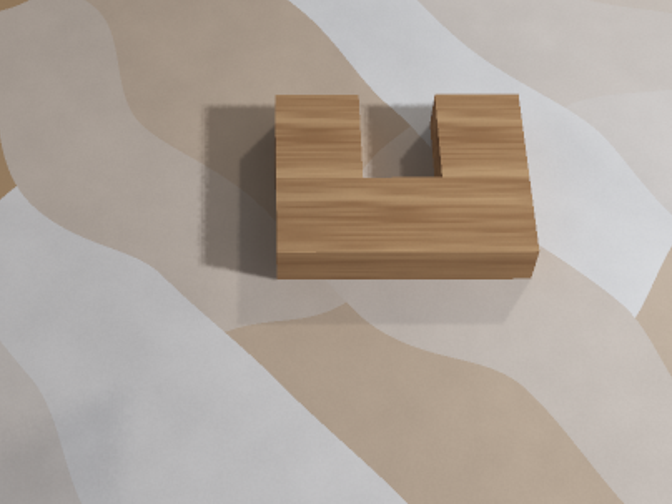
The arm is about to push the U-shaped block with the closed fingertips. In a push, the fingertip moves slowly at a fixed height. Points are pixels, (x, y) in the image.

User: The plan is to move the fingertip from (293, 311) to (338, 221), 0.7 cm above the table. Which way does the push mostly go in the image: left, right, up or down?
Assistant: up

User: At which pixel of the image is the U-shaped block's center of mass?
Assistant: (400, 192)

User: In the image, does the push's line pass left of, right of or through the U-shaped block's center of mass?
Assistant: Left of it

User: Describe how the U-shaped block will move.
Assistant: It slides, and turns clockwise by about 25° (seen from above).
